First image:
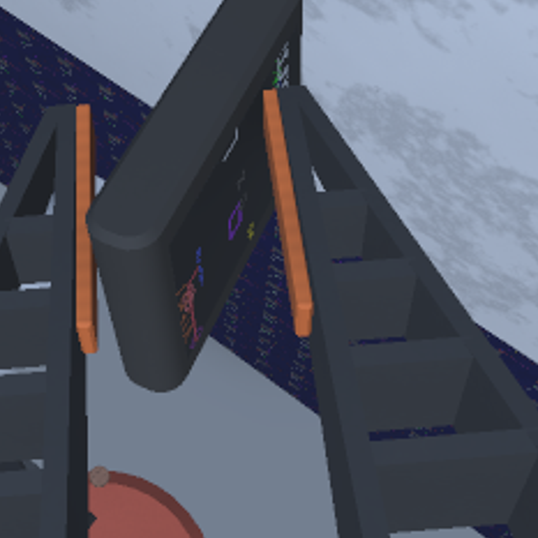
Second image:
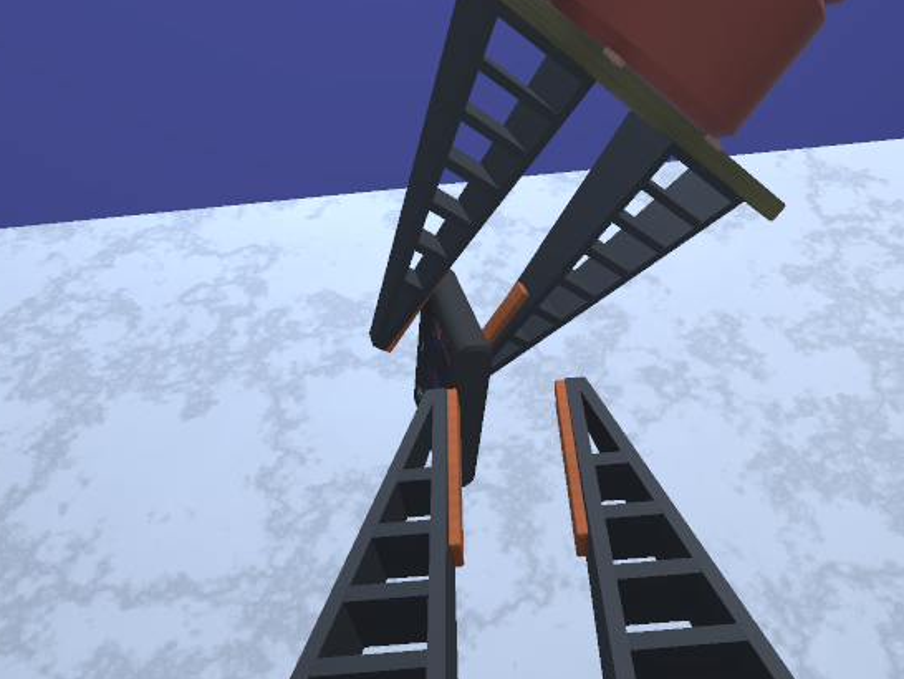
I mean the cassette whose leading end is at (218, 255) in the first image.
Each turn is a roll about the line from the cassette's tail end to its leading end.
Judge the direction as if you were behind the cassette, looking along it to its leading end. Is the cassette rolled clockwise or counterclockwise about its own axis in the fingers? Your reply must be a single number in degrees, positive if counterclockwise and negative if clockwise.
-30

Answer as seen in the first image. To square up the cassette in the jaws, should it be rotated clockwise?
no
